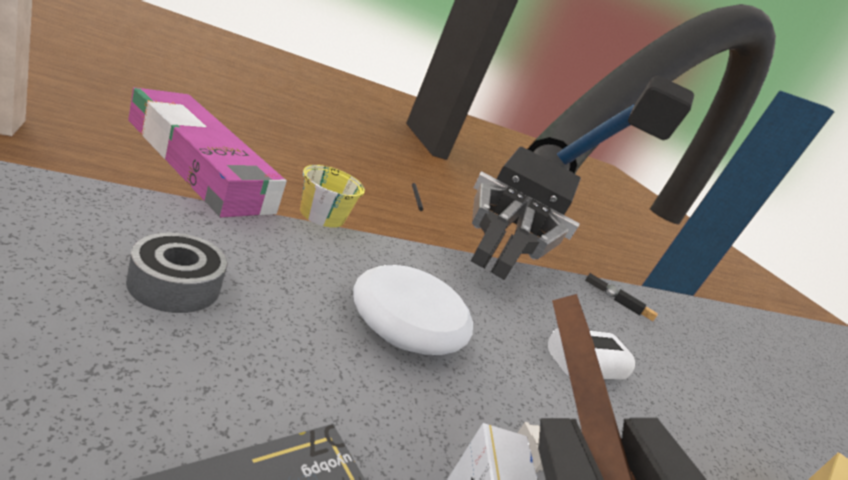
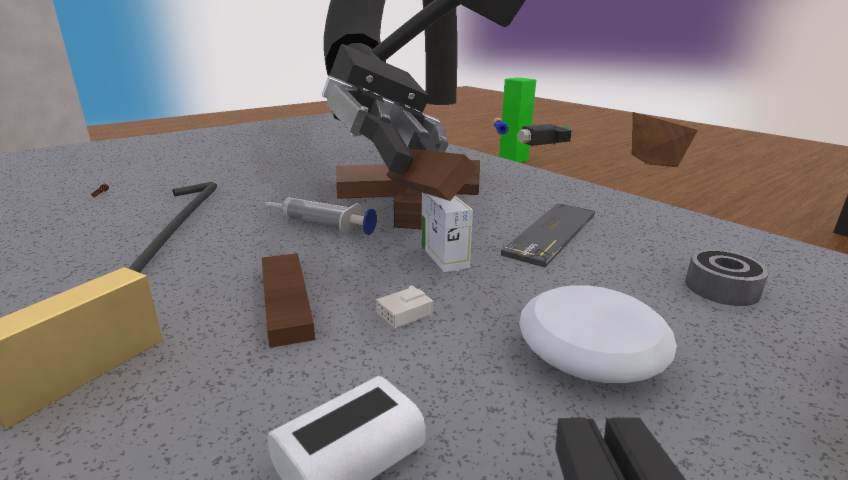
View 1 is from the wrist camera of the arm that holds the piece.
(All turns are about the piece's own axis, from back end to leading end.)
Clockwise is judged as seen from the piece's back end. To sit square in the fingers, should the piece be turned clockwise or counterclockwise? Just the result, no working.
Clockwise
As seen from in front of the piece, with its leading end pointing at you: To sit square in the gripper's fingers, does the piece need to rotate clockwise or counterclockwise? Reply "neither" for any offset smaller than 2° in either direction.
Counterclockwise
